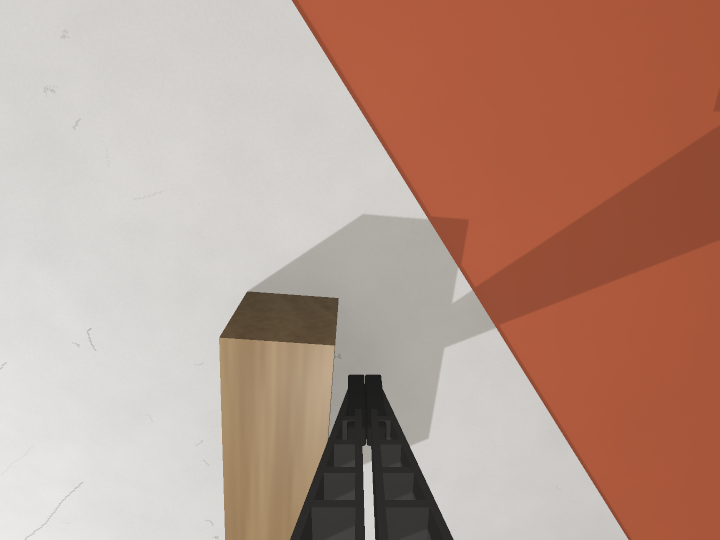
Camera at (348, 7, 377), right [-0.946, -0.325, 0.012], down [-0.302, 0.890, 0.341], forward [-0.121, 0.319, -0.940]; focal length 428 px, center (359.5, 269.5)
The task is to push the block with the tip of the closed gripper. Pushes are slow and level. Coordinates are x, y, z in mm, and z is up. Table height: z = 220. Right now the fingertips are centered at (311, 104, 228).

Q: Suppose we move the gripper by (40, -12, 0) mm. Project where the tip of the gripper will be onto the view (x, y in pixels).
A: (276, 330)

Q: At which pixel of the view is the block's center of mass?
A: (282, 423)

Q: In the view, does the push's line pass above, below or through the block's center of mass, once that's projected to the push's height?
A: Above it

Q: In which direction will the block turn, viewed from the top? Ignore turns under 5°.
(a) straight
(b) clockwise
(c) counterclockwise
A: c
